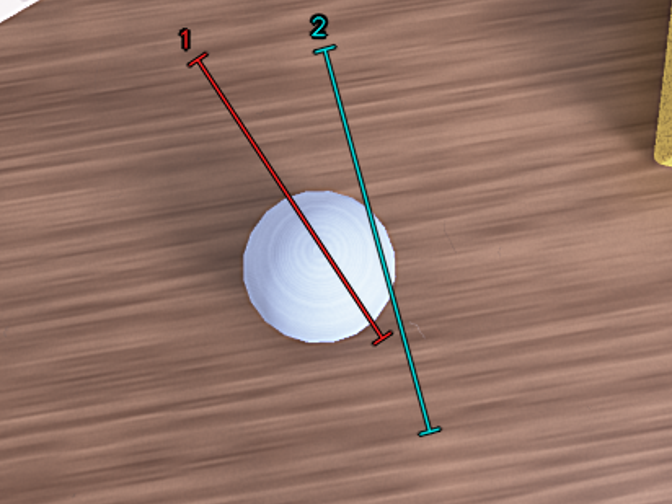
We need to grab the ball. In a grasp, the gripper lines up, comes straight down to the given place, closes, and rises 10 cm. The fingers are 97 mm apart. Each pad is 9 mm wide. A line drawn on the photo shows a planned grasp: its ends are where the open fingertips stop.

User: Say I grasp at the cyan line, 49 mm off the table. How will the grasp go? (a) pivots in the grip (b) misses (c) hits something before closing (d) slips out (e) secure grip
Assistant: b
